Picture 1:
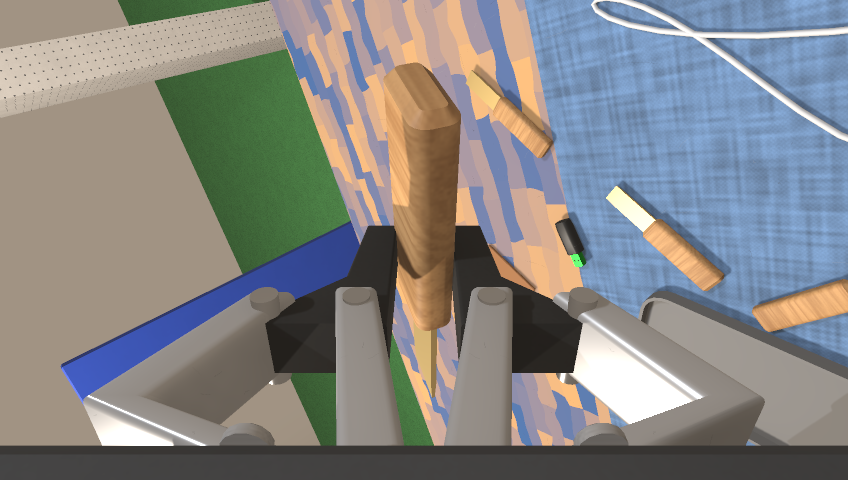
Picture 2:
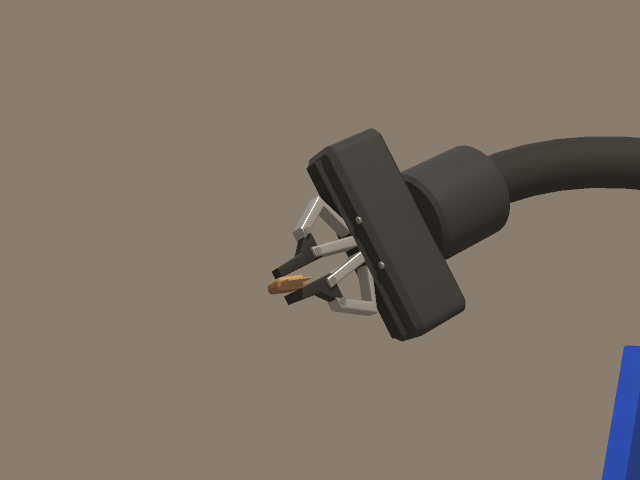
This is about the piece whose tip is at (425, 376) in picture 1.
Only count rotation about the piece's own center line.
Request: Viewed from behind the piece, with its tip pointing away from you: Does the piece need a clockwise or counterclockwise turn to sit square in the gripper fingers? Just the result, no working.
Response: clockwise
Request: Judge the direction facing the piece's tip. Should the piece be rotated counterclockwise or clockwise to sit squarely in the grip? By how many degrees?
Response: counterclockwise, 19°
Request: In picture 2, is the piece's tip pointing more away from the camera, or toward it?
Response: toward
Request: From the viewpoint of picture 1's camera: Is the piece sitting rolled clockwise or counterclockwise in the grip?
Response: counterclockwise
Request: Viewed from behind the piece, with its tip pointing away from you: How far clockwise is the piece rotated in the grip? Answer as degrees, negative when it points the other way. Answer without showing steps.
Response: -19
